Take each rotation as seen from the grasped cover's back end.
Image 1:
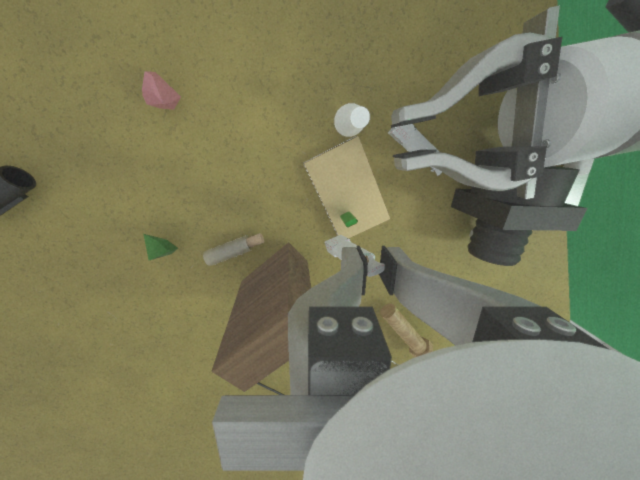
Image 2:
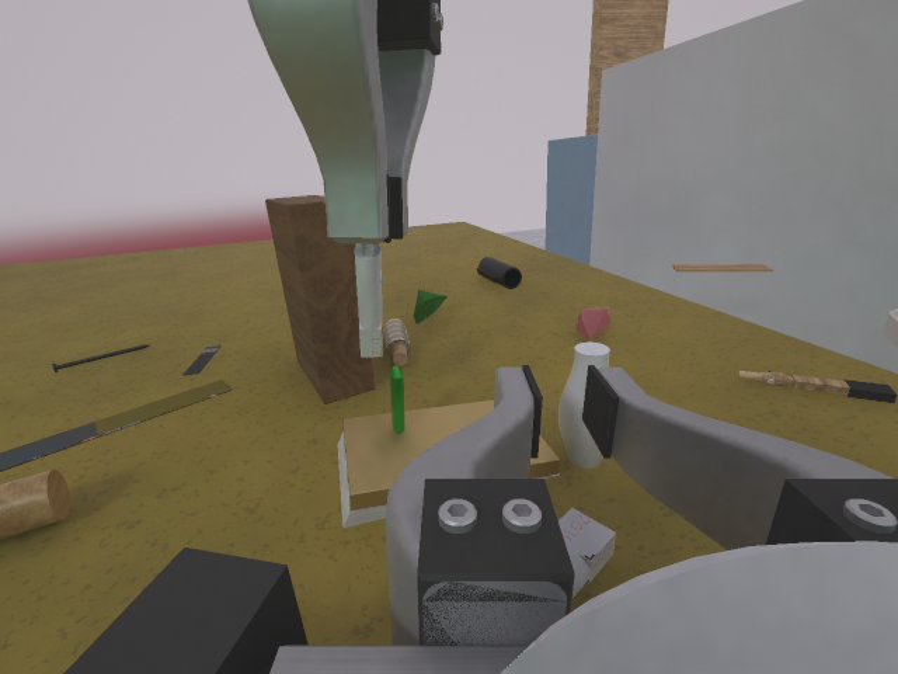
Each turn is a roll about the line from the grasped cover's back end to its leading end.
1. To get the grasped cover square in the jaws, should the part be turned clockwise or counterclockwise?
Clockwise

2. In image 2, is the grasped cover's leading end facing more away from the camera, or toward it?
Away

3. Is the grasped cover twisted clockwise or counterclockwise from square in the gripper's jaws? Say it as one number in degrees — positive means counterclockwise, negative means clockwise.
+19
